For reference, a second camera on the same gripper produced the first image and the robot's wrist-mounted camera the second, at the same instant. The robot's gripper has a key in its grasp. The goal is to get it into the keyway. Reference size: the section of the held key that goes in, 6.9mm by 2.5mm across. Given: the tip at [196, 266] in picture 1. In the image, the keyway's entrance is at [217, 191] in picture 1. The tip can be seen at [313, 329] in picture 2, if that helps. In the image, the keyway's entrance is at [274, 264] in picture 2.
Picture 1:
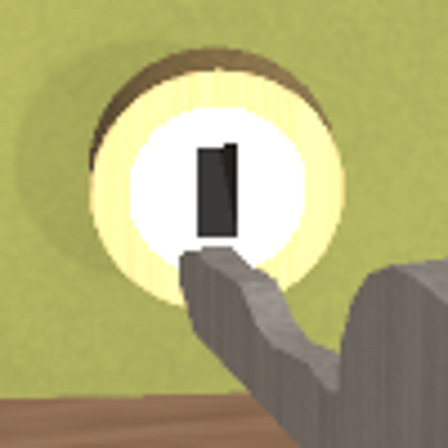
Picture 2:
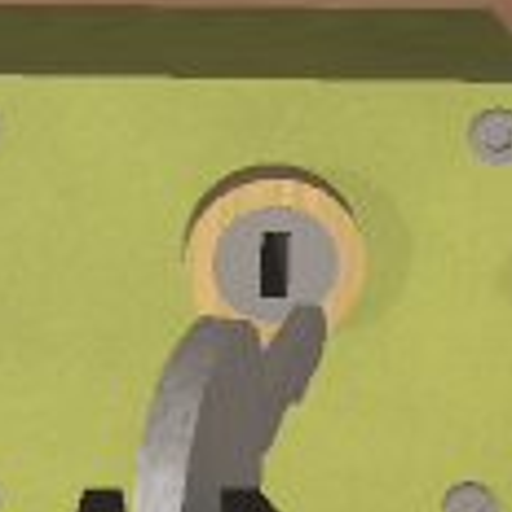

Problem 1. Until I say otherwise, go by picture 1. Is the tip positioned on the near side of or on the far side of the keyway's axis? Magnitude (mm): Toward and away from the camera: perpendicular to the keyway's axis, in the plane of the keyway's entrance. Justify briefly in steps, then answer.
Picture 1: tip at [196, 266], keyway at [217, 191]
Picture 2: tip at [313, 329], keyway at [274, 264]
Let g be the gap along the axis, d the offset away from picture 1's camera, and s the offset to the right in picture 1
s ≈ -2.3 mm
In picture 1 it looks 4.7 mm out along the axis: 0.32 g + 0.95 d + 0.02 s = 4.7
In picture 2 it looks 6.8 mm out along the axis: 0.31 g - 0.95 d - 0.08 s = 6.8
Solving: g = 18.0 mm, d = -1.1 mm
Answer: Near side, 1.1 mm
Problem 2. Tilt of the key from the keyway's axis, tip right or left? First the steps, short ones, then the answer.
Tip at [196, 266]
30 mm back along its center line: [363, 436]
If it were straight, that would be at [224, 444]
The difference has a component of 138.6 px right
At about 17.33 px/mm, that's 138.6 / 17.33 = 8.0 mm
Its rear end leans asin(8.0 / 30) = 15° that way, so its tip points left
Answer: Left
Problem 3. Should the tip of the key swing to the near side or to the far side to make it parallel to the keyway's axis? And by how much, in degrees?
Far side, 3°
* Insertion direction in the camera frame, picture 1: [-0.07, -0.30, 0.95]
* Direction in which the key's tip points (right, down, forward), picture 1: [-0.34, -0.28, 0.90]
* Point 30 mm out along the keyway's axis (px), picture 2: [297, 367]
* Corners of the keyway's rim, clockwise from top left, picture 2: [262, 230], [290, 231], [287, 297], [259, 297]
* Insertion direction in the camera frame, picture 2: [0.07, -0.29, 0.95]
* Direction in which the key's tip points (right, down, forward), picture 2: [0.34, -0.27, 0.90]
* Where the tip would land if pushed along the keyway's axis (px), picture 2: [298, 271]
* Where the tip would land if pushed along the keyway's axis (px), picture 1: [183, 183]
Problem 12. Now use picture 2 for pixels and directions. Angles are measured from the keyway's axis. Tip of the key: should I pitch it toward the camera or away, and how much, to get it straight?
Toward, 4°
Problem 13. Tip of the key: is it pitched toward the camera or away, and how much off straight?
Away, 4°
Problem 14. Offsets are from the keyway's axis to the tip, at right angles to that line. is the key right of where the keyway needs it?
yes
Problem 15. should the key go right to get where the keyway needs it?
no
